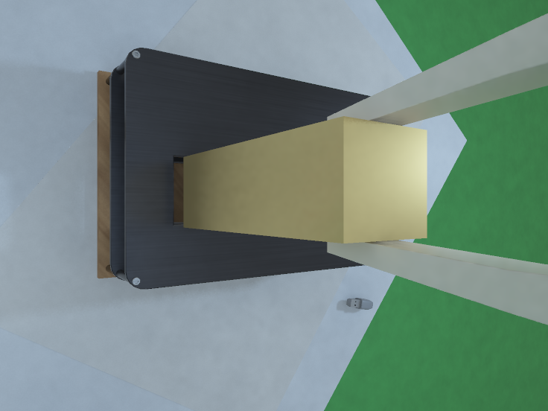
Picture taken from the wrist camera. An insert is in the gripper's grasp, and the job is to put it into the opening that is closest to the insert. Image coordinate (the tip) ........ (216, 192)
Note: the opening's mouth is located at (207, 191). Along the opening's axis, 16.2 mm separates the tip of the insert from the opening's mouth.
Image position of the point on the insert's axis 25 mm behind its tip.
(235, 191)

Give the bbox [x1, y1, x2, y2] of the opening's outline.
[174, 156, 237, 224]

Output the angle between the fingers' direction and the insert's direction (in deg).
0

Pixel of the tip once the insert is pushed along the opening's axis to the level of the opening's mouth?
(206, 193)

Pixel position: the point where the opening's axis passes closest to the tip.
(217, 190)

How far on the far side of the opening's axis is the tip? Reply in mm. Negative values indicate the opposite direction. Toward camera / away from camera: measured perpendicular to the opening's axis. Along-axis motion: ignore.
-0.6

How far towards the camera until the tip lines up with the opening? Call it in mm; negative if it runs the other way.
-0.6
